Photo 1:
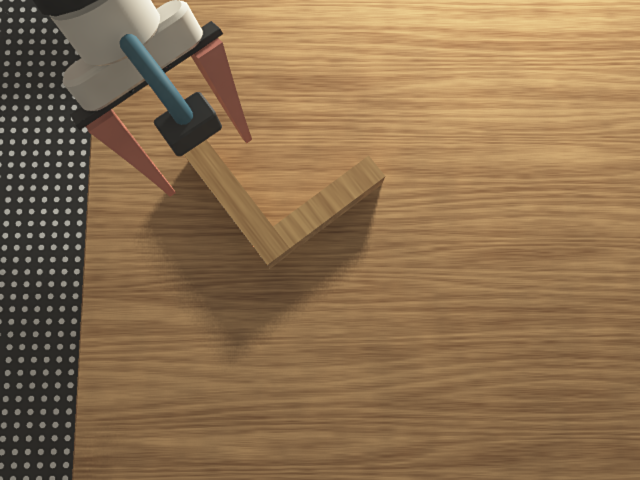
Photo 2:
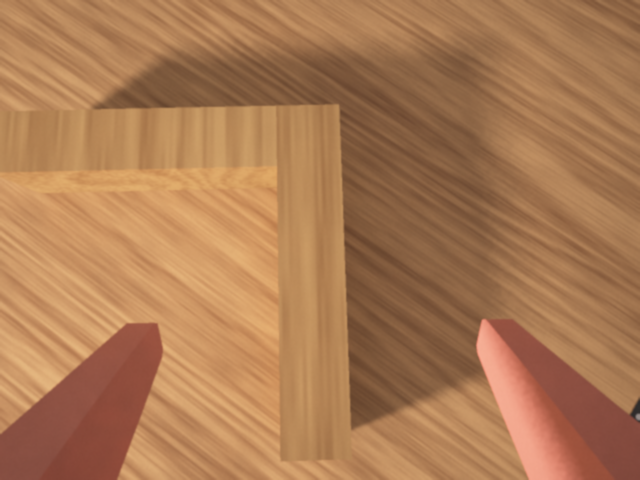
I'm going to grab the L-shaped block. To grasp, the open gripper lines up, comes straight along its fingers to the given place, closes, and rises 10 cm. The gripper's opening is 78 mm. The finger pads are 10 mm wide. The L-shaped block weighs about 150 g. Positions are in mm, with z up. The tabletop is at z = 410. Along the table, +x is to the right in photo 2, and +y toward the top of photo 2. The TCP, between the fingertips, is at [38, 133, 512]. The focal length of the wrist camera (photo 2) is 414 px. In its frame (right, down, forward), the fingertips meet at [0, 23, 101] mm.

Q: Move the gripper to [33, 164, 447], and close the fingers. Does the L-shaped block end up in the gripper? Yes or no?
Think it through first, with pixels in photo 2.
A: Open fingertips: [210, 246] and [400, 244]
Their height above the table: 37 mm
Way in: clear.
Between the pads: nothing. They close 1 mm short of it.
Answer: No

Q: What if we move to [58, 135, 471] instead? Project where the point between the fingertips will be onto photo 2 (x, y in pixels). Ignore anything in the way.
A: [377, 318]

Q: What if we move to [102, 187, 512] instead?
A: [559, 125]

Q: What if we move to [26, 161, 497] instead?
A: [279, 232]

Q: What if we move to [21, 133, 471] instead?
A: [269, 325]

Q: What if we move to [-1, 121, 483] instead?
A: [192, 368]

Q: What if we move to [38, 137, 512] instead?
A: [320, 319]
